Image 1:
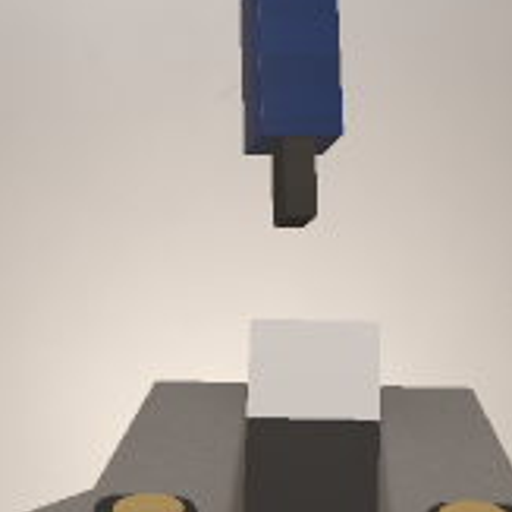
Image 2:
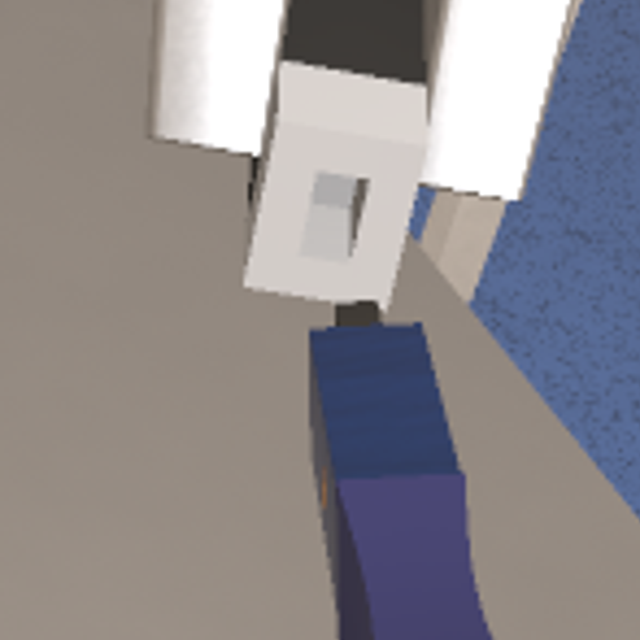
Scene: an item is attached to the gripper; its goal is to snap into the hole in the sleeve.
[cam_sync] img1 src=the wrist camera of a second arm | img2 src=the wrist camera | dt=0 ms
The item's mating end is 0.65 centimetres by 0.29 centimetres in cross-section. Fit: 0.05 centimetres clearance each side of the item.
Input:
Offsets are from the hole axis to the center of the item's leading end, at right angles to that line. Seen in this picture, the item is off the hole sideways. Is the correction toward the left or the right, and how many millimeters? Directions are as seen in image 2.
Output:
Toward the left, 2 mm
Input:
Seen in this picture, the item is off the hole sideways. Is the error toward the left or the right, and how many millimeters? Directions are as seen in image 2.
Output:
Toward the right, 2 mm
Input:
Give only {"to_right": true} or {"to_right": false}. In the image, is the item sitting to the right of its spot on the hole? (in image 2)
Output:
{"to_right": true}
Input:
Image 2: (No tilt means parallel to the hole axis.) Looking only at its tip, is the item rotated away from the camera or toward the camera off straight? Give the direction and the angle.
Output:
Away from the camera, 9.6°
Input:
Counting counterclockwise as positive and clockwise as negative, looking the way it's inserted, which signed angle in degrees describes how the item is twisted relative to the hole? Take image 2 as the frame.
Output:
11.4°
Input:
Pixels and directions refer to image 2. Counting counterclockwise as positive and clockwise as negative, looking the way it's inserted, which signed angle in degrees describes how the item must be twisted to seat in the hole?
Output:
-11.4°
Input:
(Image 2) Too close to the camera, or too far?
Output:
Too far.
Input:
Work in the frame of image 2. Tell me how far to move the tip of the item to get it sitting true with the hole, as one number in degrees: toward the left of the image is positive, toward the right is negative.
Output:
-5.4°
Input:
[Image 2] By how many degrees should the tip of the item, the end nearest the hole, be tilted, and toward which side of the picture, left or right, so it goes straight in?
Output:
5.4° to the right
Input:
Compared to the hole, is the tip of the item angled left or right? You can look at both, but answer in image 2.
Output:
Left.
